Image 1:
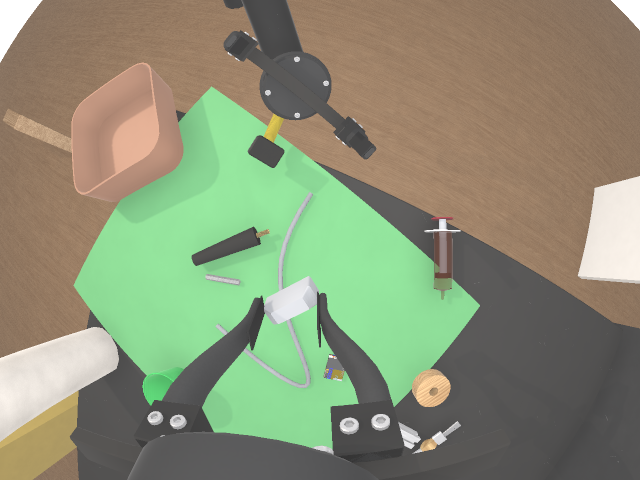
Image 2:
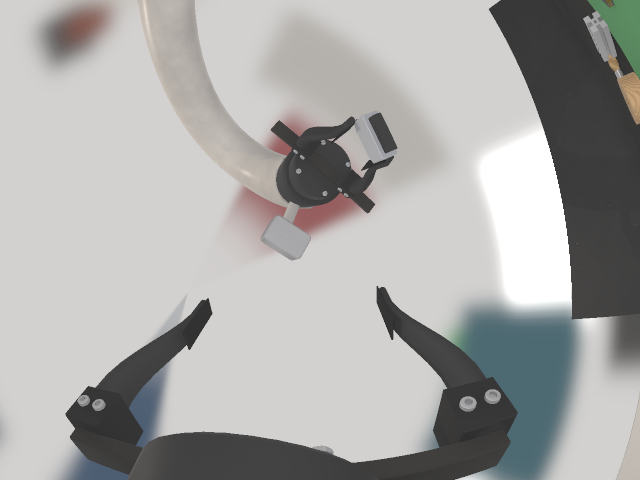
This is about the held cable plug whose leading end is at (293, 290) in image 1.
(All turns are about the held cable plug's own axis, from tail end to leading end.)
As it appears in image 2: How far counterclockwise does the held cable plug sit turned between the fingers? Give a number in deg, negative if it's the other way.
-25
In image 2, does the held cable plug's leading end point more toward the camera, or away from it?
Toward
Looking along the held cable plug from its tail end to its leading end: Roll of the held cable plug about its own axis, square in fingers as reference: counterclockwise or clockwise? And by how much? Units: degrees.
Counterclockwise, 25°
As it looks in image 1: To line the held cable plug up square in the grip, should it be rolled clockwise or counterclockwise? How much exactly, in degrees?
Clockwise, 25°
